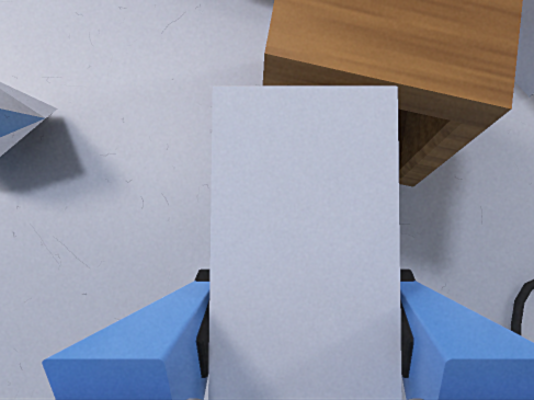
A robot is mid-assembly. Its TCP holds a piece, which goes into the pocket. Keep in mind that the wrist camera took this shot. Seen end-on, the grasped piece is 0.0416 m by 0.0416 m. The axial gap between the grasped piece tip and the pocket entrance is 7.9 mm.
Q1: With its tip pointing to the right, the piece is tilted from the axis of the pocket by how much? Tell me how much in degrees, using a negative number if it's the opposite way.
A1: -9
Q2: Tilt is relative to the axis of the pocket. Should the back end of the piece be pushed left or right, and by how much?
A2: Left, 9°
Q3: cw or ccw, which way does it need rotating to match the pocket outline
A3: cw
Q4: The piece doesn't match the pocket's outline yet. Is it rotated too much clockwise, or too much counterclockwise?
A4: It's rotated too much counterclockwise.
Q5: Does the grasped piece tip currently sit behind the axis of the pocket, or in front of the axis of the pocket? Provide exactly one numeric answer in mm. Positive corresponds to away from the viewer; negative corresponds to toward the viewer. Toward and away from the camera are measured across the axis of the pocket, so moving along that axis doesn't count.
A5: -24.2
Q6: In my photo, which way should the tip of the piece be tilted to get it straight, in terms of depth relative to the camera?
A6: Away from the camera
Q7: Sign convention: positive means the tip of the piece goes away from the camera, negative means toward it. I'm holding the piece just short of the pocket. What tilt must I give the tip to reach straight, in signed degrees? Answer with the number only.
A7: 5
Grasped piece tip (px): [305, 121]
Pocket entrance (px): [355, 140]
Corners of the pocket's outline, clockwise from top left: [293, 89], [452, 124], [398, 175], [281, 151]
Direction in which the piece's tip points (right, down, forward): [0.00, -1.00, 0.06]
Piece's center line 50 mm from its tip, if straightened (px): [273, 303]
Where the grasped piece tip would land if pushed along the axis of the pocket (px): [309, 94]
